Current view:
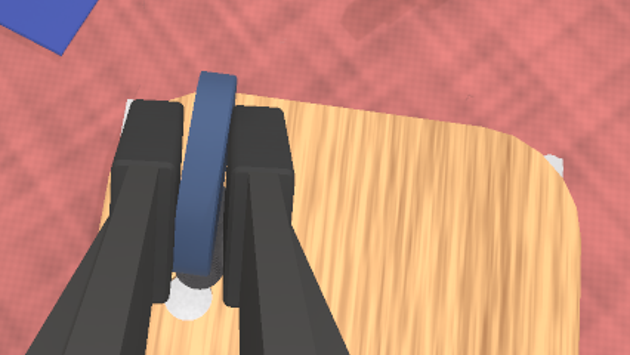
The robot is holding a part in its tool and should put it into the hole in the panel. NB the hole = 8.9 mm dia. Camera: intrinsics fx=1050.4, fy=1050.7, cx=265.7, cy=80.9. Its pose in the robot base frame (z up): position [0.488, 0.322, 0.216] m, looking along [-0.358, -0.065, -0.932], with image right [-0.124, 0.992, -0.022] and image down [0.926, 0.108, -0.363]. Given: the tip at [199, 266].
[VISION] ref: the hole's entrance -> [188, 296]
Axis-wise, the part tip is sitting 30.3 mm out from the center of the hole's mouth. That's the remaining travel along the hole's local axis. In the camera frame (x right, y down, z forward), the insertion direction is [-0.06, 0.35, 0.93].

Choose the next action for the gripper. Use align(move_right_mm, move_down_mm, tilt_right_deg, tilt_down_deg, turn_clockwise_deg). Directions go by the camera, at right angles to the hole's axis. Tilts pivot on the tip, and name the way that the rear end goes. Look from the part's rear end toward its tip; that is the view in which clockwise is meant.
align(-2.1, -0.3, -1, 12, 0)
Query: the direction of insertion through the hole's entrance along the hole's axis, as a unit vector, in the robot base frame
[0.00, -0.08, -1.00]
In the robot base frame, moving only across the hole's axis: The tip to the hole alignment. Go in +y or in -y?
-y
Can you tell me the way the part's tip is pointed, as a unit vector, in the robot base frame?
[0.21, -0.07, -0.98]
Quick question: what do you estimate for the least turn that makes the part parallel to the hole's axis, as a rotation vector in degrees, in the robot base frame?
[0, 12, -1]
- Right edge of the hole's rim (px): [212, 296]
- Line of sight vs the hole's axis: 9 degrees
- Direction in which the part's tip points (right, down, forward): [-0.08, 0.54, 0.84]
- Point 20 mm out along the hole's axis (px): [186, 276]
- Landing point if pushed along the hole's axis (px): [199, 297]
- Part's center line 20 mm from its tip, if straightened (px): [199, 239]
